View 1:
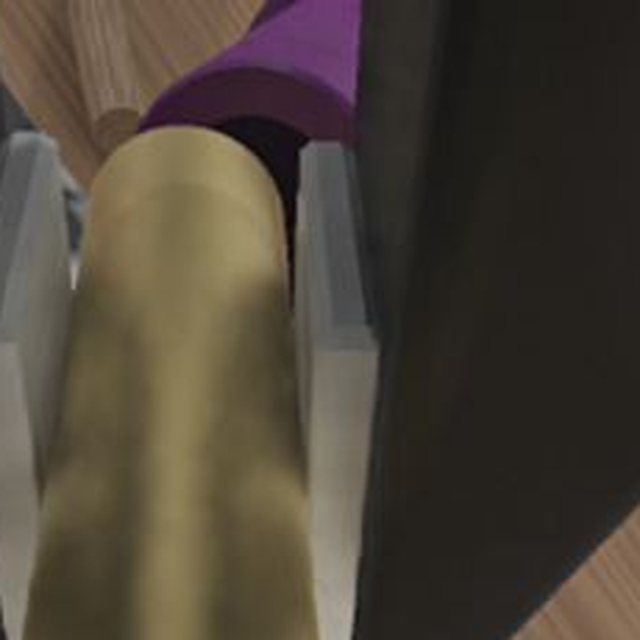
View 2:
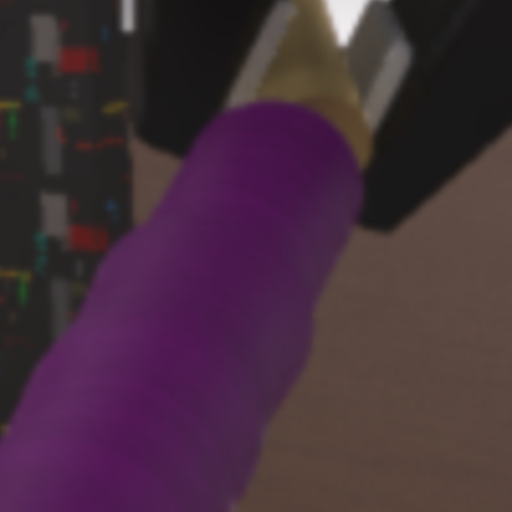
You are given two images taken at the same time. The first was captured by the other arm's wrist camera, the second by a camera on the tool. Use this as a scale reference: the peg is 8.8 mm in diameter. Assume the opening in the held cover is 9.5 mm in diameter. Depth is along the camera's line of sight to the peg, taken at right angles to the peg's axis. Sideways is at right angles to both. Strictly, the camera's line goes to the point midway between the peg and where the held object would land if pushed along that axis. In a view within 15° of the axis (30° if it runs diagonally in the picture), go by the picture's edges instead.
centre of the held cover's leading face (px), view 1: [257, 218]
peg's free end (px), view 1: [186, 224]
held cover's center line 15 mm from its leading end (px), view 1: [327, 141]
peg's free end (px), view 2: [316, 148]
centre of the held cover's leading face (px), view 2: [273, 186]
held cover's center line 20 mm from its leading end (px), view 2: [211, 301]
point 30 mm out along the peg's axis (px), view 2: [368, 321]
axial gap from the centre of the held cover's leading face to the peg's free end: 5.2 mm
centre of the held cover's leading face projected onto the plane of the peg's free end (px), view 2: [266, 158]
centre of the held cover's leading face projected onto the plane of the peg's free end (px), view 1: [260, 271]

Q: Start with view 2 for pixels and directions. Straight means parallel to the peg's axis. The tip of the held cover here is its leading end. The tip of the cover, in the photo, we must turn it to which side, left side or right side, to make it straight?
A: left

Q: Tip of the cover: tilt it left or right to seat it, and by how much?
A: Left by 19°

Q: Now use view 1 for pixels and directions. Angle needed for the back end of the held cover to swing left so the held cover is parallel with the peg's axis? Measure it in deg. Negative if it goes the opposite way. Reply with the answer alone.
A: 18
